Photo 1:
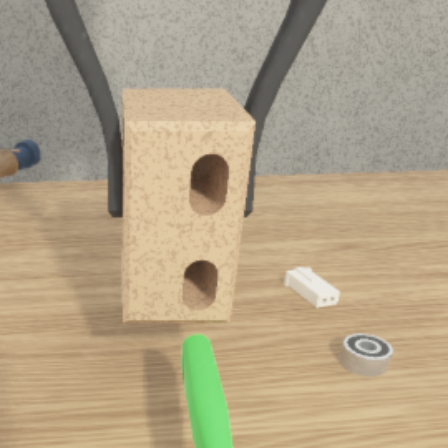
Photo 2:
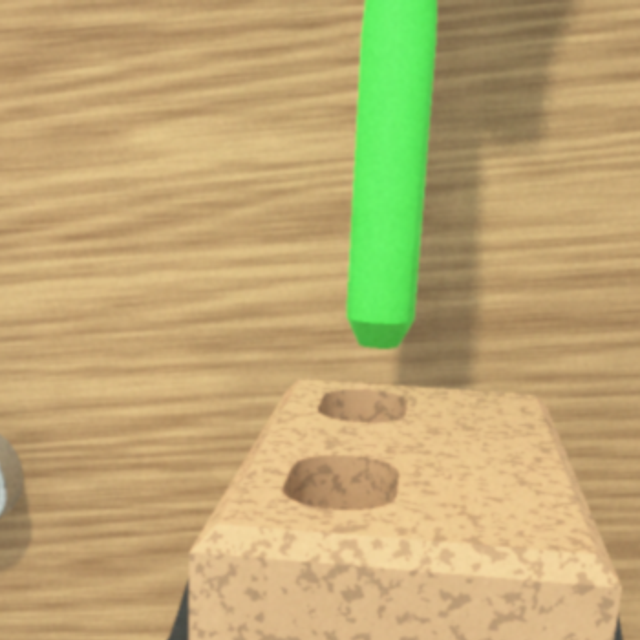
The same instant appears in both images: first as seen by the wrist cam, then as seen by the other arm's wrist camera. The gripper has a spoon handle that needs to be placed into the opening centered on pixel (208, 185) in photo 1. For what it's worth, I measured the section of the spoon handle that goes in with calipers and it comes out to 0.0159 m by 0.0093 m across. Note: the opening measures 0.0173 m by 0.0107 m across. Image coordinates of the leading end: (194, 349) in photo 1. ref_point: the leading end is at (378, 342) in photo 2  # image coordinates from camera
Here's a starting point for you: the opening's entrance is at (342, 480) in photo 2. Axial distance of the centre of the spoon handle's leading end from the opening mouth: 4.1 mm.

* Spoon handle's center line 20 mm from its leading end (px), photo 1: (201, 384)
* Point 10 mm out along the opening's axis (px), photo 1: (213, 196)
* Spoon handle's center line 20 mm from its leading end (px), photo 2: (388, 192)
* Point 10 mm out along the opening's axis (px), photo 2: (348, 377)
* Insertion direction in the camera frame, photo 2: [-0.04, 0.93, 0.35]
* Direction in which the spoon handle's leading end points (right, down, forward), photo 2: [-0.04, 0.93, 0.35]
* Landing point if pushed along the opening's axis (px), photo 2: (377, 371)
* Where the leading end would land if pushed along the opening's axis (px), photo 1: (193, 342)
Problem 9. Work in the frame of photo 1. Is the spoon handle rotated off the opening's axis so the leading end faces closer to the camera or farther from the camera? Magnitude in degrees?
0°
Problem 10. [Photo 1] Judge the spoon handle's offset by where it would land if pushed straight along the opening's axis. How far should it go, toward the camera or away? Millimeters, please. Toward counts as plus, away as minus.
+48.4 mm
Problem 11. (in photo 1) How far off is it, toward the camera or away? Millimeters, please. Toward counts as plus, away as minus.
-48.4 mm
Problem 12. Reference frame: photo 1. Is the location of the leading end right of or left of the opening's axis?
Left
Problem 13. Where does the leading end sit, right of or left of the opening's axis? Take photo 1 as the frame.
Left
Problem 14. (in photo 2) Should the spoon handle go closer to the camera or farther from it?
Closer
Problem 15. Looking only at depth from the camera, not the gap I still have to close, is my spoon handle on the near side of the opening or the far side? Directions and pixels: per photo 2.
It's on the far side.
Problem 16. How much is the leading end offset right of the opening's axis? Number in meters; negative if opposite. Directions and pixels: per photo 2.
0.0031
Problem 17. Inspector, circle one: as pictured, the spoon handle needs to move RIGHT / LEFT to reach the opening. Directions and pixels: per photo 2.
Left
